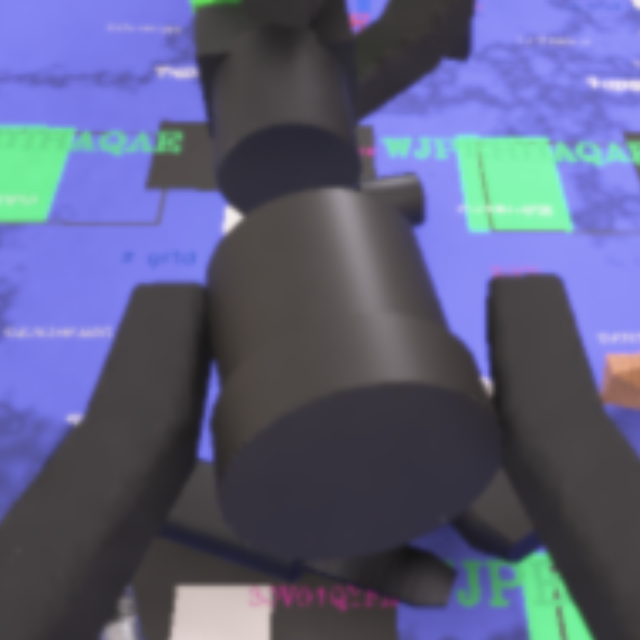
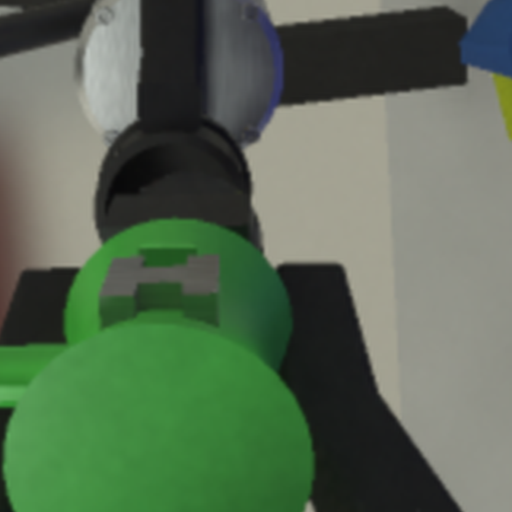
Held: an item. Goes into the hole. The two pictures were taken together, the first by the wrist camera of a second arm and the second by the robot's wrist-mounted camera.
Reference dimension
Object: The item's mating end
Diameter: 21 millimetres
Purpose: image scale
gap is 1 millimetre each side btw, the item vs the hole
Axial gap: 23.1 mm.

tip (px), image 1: [289, 177]
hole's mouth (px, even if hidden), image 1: [314, 273]
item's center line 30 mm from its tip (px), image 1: [276, 55]
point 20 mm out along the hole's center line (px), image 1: [290, 173]
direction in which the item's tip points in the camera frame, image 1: [0.14, 0.69, -0.71]
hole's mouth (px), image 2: [172, 210]
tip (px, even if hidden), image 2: [191, 238]
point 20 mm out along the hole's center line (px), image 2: [169, 234]
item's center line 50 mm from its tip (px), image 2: [169, 389]
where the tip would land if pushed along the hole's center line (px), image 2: [192, 209]
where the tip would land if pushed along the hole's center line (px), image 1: [317, 292]
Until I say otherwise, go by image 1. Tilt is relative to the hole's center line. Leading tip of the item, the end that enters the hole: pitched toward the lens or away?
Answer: Away
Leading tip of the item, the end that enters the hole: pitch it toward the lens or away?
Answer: Toward the lens
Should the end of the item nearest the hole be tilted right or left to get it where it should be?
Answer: right
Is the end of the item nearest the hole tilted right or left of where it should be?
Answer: left
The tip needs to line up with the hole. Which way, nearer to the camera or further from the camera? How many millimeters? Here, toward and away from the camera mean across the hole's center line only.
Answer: nearer, 3.4 mm
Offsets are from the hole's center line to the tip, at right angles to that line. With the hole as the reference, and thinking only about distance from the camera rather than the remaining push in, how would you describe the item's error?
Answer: Further from the camera than the target
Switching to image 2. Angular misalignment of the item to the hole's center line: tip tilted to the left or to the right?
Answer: right
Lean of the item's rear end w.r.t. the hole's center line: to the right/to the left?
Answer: left
